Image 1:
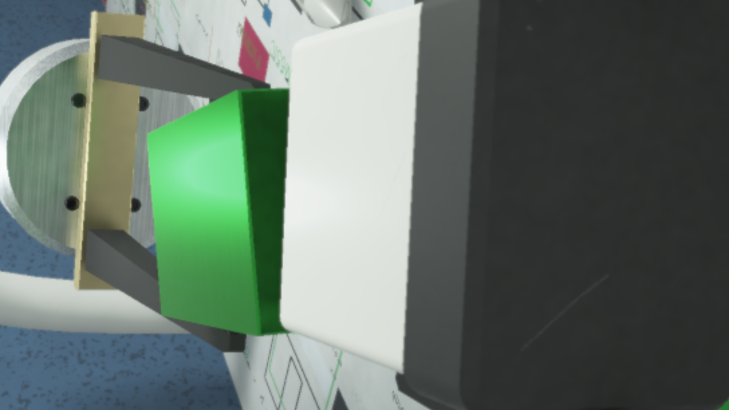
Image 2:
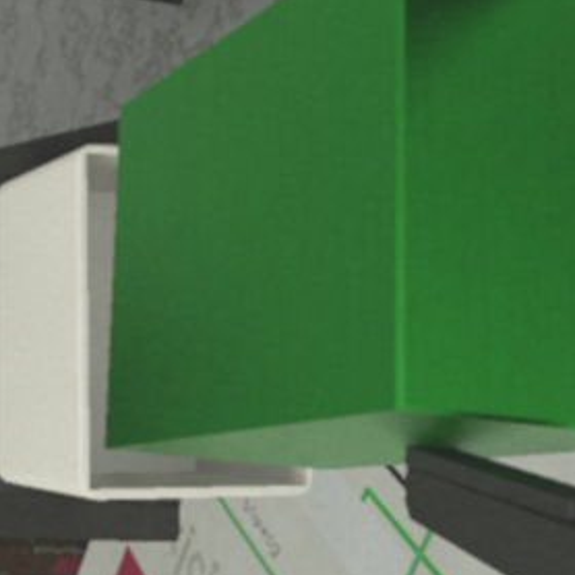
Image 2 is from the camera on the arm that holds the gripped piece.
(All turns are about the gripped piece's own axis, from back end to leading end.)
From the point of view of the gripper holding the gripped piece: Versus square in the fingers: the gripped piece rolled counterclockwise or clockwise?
Clockwise
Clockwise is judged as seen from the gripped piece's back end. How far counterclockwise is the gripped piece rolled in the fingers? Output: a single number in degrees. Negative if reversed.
-6
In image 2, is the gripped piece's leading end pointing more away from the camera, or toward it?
Away
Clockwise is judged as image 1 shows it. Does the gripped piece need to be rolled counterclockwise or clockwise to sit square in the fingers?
Clockwise
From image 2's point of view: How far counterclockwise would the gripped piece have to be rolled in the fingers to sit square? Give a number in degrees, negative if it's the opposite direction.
6
